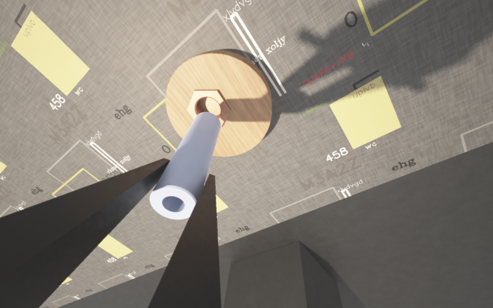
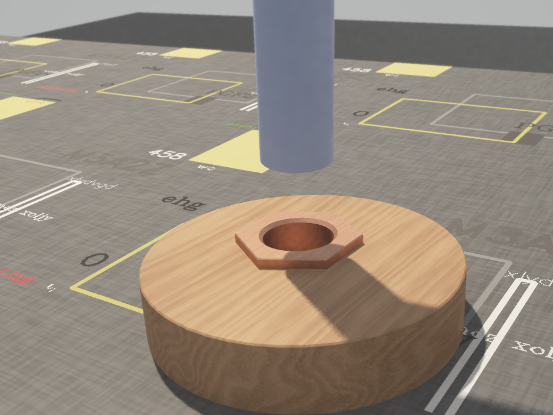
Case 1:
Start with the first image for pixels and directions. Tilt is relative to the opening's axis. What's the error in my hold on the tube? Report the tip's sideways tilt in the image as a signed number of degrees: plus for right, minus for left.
-4°
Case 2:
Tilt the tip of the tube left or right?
Right
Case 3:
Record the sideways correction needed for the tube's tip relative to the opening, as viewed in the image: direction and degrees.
Right, 4°
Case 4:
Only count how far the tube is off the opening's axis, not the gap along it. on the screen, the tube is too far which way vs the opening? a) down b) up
a
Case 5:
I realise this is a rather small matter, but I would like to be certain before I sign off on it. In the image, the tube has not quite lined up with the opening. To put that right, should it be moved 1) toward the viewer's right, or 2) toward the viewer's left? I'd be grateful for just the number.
2
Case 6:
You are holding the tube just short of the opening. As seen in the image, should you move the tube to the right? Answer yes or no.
No
